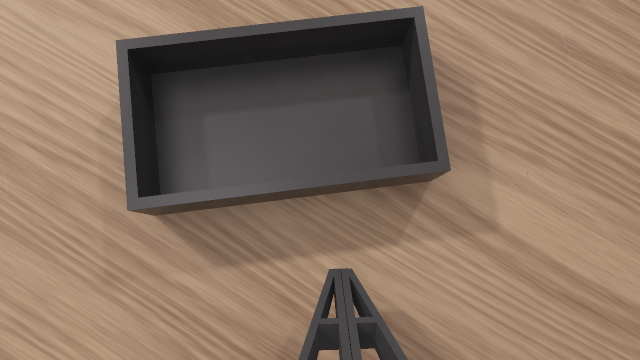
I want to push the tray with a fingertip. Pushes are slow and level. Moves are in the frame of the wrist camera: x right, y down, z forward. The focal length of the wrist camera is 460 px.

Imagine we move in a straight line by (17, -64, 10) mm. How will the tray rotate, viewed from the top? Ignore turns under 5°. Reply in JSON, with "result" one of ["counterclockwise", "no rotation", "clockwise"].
{"result": "counterclockwise"}

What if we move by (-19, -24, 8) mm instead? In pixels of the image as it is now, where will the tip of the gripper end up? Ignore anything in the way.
(287, 209)

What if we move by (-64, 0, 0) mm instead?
(160, 277)
